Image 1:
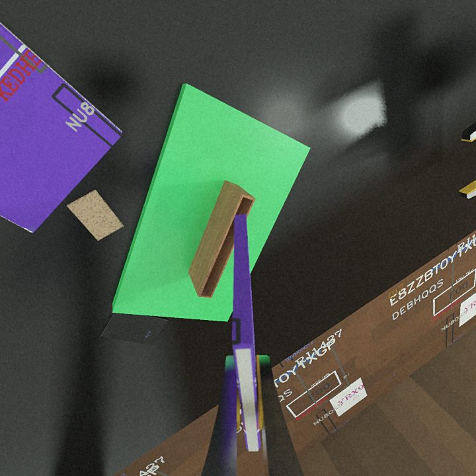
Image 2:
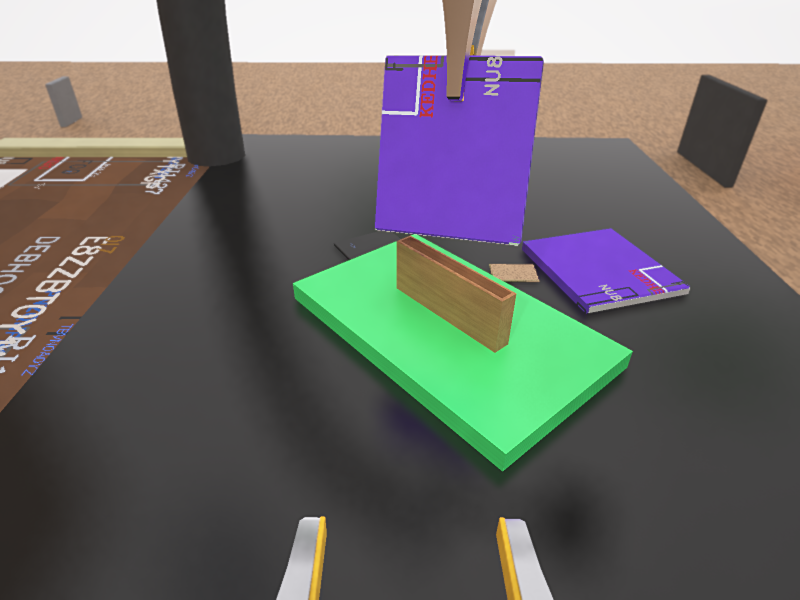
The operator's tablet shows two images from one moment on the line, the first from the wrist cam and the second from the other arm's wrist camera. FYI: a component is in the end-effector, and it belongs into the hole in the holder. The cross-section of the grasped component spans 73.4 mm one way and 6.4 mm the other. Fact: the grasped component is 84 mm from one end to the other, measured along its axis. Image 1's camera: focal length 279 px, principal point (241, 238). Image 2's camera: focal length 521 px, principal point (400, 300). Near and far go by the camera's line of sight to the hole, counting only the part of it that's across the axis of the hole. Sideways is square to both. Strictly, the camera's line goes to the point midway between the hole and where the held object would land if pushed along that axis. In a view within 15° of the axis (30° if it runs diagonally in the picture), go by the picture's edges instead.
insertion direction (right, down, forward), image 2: [-0.01, 0.82, 0.57]
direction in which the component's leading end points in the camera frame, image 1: [-0.01, -0.55, 0.84]
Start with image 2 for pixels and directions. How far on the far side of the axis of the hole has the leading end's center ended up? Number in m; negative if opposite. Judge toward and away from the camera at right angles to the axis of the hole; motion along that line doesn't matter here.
-0.0048
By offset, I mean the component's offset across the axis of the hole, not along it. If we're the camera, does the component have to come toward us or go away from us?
away from us
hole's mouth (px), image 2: (452, 264)
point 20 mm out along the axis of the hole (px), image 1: (236, 265)
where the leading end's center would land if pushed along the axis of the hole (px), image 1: (234, 251)
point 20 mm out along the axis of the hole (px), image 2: (454, 230)
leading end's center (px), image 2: (445, 237)
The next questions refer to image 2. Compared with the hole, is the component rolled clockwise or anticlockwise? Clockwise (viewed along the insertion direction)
anticlockwise
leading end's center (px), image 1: (244, 266)
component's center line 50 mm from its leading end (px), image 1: (246, 333)
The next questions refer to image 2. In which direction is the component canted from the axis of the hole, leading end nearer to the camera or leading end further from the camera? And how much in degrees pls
nearer, 22°
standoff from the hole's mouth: 0.0186 m
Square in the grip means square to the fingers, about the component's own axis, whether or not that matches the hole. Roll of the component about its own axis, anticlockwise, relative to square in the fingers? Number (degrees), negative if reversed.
+5
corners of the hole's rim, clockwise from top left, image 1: (243, 196), (253, 200), (210, 296), (200, 295)
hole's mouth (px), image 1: (225, 250)
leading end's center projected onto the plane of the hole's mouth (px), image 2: (443, 269)
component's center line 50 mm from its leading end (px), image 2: (455, 132)
